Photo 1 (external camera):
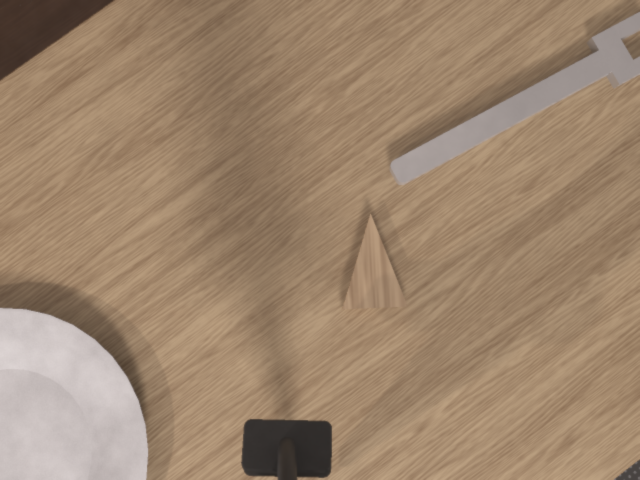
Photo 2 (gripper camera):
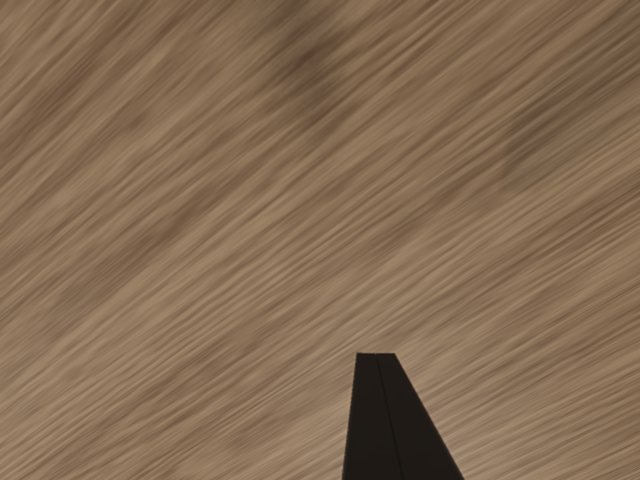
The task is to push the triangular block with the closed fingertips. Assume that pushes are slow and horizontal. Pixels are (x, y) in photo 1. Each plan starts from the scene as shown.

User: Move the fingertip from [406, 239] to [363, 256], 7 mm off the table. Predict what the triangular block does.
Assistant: It slides, and turns counterclockwise by about 30° (seen from above).

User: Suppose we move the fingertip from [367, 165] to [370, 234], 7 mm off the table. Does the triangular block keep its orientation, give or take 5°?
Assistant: Yes

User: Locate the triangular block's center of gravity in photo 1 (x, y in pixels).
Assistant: [373, 276]

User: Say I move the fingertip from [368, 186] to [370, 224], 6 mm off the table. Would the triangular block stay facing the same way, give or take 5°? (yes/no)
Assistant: yes

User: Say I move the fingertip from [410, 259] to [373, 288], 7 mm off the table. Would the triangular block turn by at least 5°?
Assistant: Yes

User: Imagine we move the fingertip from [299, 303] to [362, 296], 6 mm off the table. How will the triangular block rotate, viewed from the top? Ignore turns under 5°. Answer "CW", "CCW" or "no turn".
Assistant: CCW

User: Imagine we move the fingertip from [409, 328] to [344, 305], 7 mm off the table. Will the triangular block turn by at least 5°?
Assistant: Yes.

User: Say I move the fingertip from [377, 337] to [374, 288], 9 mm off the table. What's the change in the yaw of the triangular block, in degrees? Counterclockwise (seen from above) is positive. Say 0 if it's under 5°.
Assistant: 0

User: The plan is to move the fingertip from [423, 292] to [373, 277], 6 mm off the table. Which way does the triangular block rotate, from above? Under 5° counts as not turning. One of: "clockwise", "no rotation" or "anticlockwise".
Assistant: clockwise

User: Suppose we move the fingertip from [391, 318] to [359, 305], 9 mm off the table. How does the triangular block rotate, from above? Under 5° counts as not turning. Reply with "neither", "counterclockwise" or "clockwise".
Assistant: clockwise
